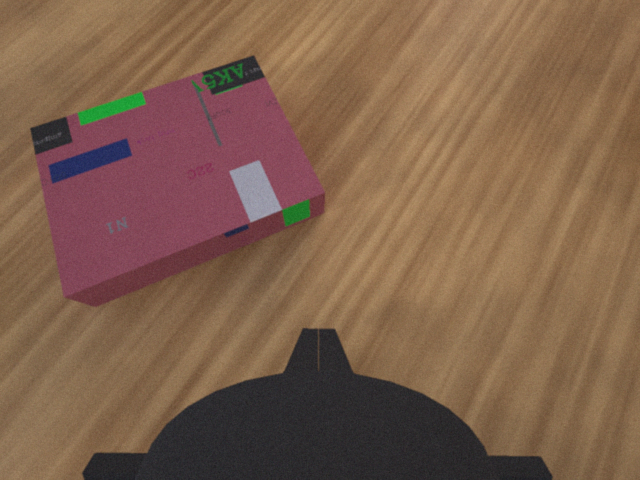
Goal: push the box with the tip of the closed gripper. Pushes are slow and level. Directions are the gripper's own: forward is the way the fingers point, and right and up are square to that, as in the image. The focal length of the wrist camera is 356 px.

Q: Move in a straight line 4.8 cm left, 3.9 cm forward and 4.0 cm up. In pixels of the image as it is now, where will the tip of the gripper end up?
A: [217, 208]

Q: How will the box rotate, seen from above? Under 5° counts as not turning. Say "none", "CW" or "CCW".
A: none

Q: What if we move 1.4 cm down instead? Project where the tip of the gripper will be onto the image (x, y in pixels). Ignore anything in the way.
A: [318, 360]
